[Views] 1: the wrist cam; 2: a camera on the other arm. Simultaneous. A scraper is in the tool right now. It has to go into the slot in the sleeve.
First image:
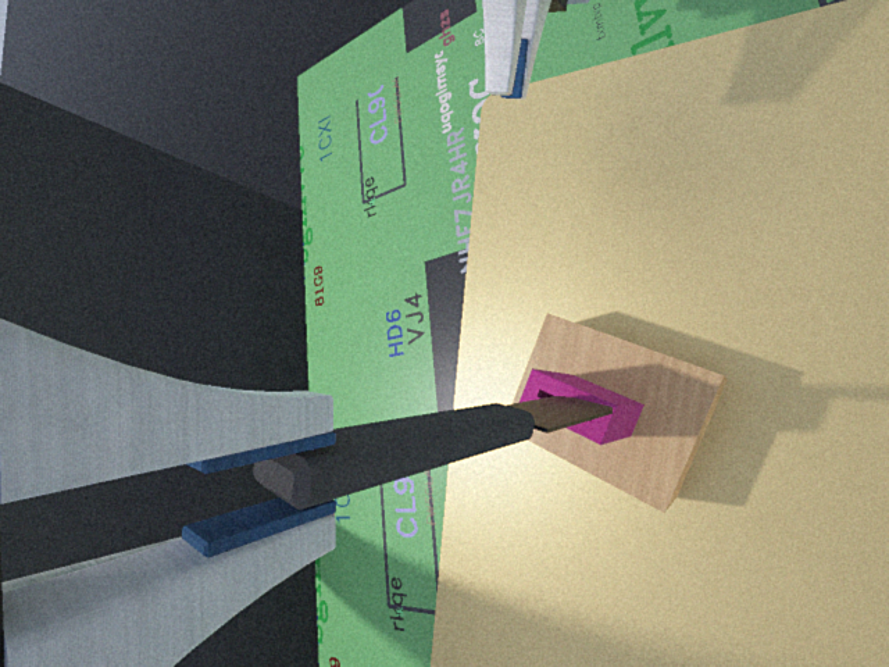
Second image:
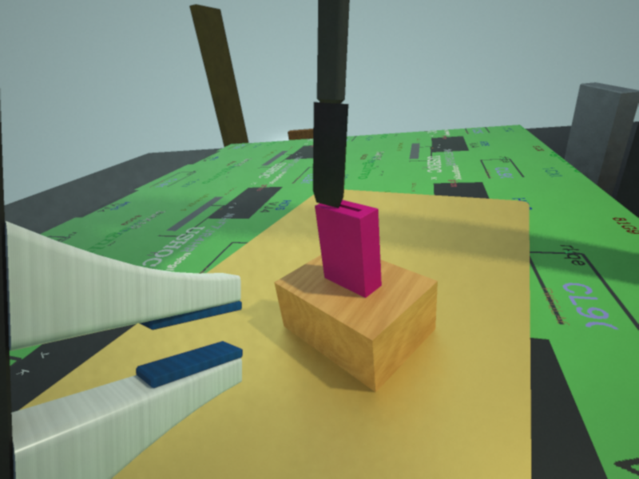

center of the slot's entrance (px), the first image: (564, 405)
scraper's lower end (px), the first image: (591, 402)
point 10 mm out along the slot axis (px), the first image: (556, 405)
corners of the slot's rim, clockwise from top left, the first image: (539, 389), (594, 413), (591, 422), (536, 396)
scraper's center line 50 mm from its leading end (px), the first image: (532, 416)
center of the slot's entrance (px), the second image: (345, 206)
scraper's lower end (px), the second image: (327, 205)
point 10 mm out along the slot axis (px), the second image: (343, 191)
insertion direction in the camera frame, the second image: [0.12, 0.89, 0.45]
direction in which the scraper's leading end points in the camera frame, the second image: [-0.02, 0.91, 0.42]
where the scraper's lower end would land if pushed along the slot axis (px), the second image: (327, 206)
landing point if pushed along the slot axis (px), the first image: (592, 402)

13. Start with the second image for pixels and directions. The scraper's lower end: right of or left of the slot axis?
left

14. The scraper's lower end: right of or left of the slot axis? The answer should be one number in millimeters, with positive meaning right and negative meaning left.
-11.2

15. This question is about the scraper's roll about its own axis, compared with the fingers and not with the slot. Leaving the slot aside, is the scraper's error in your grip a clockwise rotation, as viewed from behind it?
Yes

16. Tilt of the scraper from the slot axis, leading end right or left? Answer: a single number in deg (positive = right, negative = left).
-8

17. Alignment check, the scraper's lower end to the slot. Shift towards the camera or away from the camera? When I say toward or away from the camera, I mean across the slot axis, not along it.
towards

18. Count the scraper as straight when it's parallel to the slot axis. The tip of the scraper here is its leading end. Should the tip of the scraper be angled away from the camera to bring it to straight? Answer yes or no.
yes

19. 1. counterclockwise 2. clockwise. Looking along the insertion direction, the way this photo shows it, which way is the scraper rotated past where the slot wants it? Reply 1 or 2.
1
